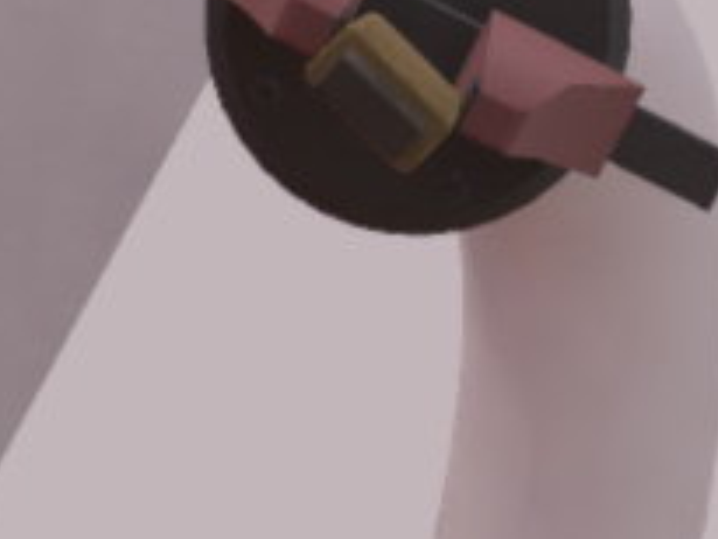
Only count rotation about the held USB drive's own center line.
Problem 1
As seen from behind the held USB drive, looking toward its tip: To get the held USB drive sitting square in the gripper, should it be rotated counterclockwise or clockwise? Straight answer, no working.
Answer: clockwise
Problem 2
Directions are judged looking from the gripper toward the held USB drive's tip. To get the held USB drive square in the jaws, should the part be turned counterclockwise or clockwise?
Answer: clockwise
